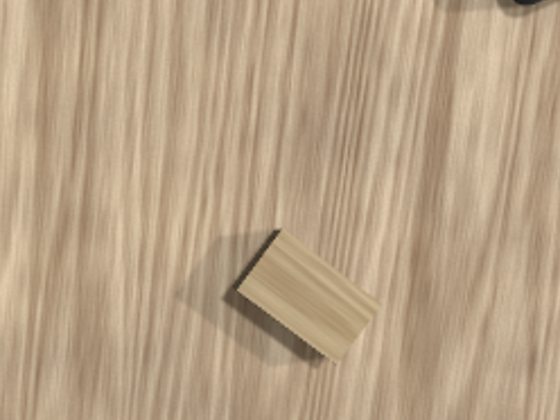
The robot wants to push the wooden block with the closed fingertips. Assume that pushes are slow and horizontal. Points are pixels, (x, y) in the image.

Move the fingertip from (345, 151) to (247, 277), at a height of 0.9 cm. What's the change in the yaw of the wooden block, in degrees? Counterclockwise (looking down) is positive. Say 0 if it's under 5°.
47
